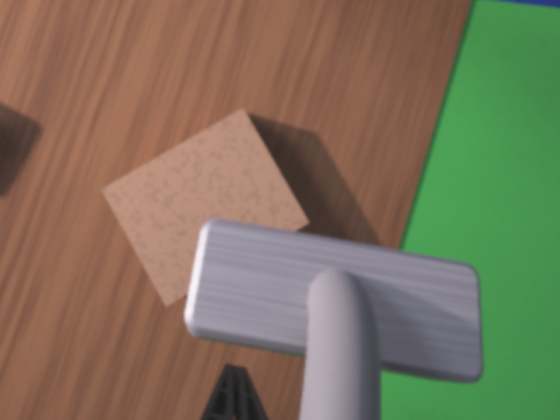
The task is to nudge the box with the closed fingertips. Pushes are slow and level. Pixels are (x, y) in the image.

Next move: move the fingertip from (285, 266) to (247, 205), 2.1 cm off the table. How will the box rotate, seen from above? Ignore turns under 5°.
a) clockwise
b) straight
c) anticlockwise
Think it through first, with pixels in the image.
In the image, it goes mostly up.
The center of mass is at (206, 202).
The push's line passes right of the center of mass.
Pushing up, right of the center of mass, turns it counterclockwise.
Answer: c
